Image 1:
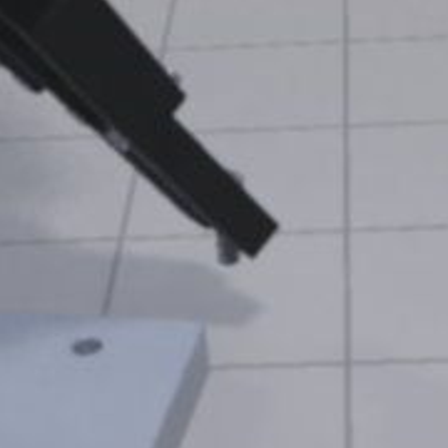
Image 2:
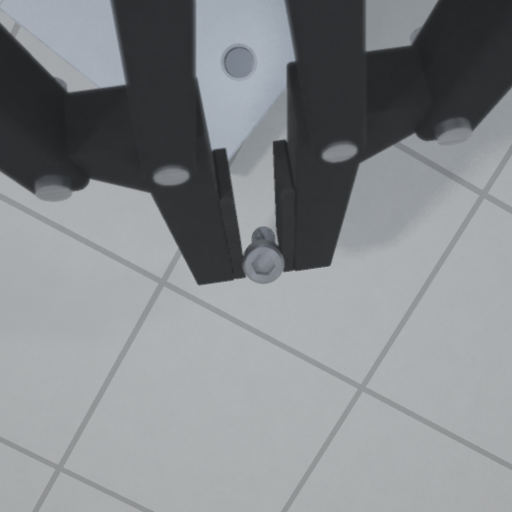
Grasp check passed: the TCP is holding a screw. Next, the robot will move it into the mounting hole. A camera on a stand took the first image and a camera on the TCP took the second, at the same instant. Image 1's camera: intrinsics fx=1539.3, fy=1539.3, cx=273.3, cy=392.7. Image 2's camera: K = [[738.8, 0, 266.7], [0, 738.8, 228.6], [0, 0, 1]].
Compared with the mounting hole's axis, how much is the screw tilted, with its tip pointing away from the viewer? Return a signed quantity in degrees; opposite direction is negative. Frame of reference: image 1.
0

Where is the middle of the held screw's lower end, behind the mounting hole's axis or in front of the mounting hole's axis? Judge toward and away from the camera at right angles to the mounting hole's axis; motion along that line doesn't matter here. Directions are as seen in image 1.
behind

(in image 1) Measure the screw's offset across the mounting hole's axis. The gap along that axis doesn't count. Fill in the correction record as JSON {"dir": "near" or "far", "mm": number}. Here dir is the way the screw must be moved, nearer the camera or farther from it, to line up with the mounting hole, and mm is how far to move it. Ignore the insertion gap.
{"dir": "near", "mm": 17.1}

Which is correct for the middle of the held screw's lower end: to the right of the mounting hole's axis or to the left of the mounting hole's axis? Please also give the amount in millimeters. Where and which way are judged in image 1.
32.3 mm right
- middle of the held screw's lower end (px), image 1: (229, 260)
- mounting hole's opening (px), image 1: (86, 344)
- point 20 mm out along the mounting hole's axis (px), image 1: (73, 263)
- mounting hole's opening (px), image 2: (238, 62)
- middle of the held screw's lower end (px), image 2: (263, 237)
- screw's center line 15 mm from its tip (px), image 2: (263, 256)
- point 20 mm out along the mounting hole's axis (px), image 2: (236, 60)
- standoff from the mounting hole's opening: 5.7 mm
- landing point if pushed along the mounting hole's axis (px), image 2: (263, 231)
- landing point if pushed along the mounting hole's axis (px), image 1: (231, 282)

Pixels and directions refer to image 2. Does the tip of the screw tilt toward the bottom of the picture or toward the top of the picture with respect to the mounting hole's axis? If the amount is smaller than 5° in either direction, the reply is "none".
none

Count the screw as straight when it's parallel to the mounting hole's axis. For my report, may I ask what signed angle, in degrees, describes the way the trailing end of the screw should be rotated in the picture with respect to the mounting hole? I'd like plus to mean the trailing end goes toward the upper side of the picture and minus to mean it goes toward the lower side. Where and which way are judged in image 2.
+2°
